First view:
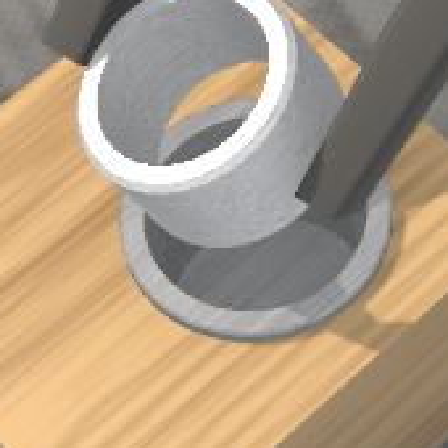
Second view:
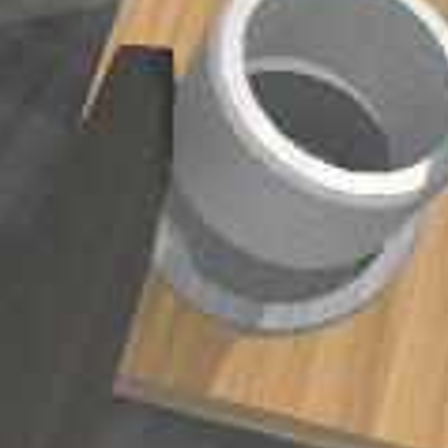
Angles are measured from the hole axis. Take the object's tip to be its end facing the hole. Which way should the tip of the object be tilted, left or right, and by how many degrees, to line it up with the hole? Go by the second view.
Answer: Right, 14 degrees
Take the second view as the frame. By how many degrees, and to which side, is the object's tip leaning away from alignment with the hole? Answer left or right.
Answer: 14 degrees, left
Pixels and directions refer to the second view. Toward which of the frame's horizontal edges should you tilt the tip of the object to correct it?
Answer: Toward the top edge
